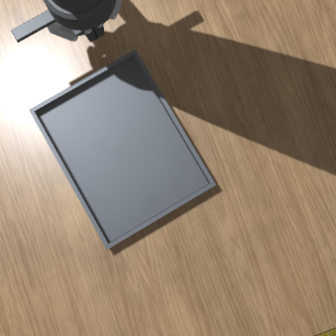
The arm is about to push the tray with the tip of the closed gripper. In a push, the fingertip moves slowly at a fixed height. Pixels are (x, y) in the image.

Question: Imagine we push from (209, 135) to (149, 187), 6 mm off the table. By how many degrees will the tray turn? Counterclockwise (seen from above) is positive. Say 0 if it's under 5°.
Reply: -31
